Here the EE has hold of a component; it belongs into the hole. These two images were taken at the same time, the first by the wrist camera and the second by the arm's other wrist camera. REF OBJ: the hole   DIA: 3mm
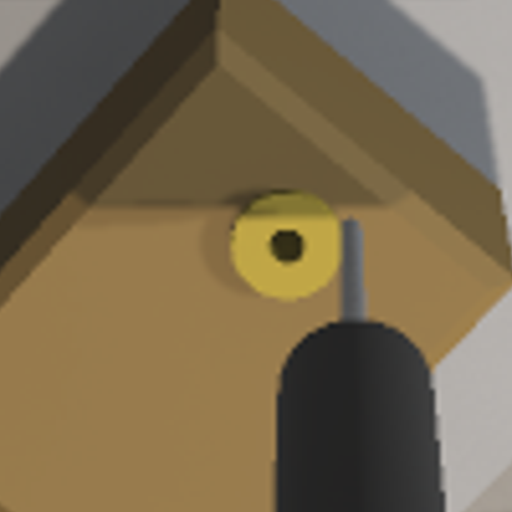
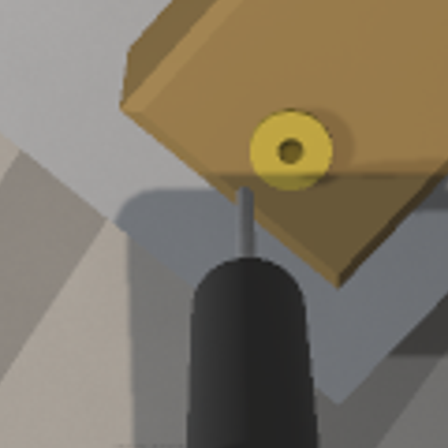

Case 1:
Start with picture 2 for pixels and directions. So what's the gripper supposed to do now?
Shift the component 5.4 mm to the right and 2.8 mm toward the viewer. Then guide it straight in.
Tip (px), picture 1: (350, 219)
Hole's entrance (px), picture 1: (286, 246)
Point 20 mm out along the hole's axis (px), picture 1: (283, 330)
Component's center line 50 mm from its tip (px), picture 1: (358, 468)
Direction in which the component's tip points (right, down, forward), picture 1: [0.01, -0.29, 0.96]
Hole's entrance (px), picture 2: (290, 151)
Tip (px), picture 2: (244, 186)
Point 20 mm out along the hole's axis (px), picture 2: (297, 212)
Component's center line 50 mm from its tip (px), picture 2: (250, 365)
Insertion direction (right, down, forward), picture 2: [0.01, -0.30, 0.95]
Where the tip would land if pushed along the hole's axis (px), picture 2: (244, 178)
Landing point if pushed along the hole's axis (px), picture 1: (350, 209)
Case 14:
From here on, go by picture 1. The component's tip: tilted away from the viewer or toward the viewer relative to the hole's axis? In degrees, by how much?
Toward, 1 degree
